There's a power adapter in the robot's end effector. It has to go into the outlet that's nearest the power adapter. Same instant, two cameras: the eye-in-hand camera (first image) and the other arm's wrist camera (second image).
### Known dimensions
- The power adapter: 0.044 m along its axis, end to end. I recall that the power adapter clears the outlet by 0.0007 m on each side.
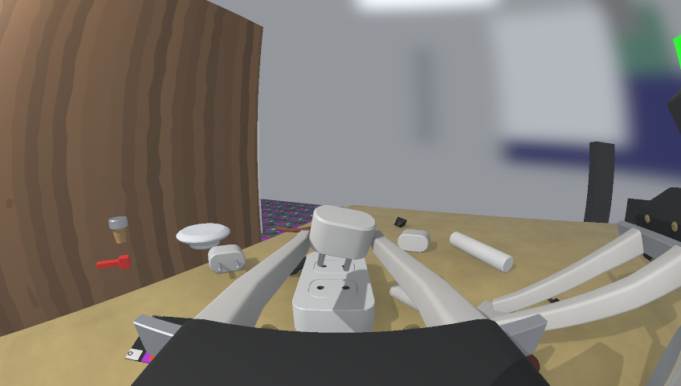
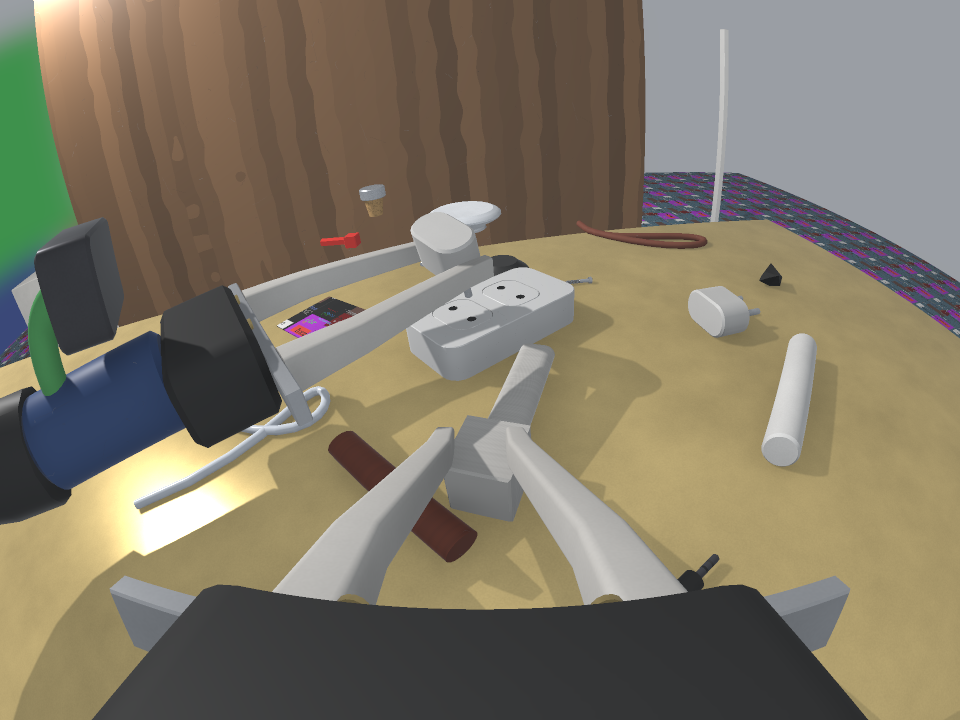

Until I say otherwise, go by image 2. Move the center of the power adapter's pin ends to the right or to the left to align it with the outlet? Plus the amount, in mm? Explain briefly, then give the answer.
Tip at [458, 288], outlet at [462, 313]
Gap along the axis ≈ 17.1 mm
Pushed straight in, it lands at [461, 313]
Its miss has a component of 0.4 px to the left
Scale that way ≈ 1.66 px/mm
Offset = 0.4 / 1.66 = 0.2 mm
Final answer: right, 0.2 mm

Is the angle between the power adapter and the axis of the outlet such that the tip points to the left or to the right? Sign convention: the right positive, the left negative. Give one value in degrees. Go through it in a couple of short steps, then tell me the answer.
Tip at [458, 288]
30 mm back along its center line: [447, 249]
If it were straight, that would be at [453, 240]
The difference has a component of 6.8 px to the left
At about 1.84 px/mm, that's 6.8 / 1.84 = 3.7 mm
Its rear end leans asin(3.7 / 30) = 7° that way, so its tip points to the right
Final answer: 7

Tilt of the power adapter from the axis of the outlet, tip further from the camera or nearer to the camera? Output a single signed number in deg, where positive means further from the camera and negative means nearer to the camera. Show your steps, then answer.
If it were straight, the power adapter would be seen about 65° from end-on
It's seen about 46° from end-on
Its rear end leans 65 - 46 = 19° nearer to the camera, so its tip points further from the camera
Final answer: 19

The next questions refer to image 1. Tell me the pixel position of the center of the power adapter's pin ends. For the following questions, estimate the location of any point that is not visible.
[332, 267]

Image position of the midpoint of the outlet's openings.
[333, 287]

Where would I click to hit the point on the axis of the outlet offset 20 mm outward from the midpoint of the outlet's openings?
[332, 263]

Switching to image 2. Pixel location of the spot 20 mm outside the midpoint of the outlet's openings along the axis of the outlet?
[458, 283]

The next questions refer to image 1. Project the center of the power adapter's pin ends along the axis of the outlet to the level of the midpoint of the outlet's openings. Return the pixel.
[333, 288]
